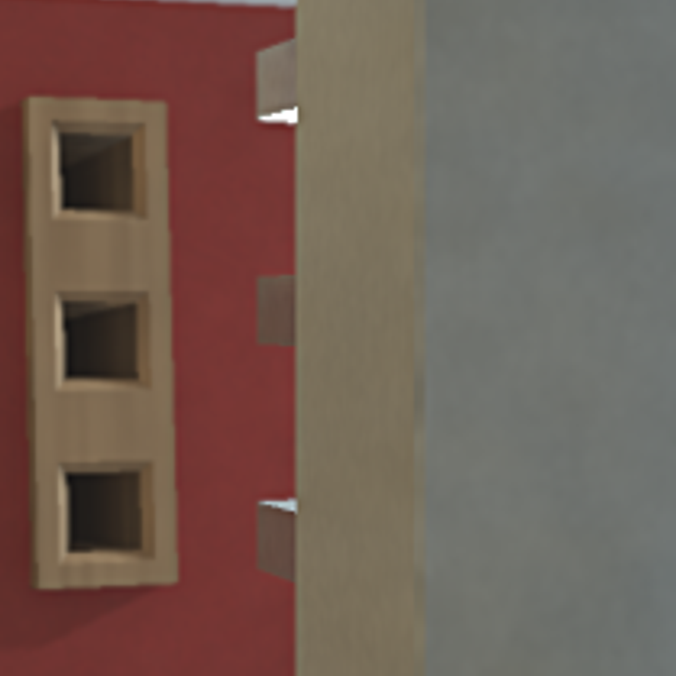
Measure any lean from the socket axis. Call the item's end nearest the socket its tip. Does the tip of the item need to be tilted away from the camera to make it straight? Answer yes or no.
no
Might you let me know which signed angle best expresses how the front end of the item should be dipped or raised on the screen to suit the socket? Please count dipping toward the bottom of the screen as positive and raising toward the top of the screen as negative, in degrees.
+4°
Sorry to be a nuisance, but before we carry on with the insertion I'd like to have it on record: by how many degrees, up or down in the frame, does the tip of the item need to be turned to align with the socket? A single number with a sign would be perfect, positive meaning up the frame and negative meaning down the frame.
-4°
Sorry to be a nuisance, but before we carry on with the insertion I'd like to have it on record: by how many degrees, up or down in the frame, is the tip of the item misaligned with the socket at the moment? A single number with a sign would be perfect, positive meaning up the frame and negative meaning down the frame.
+4°
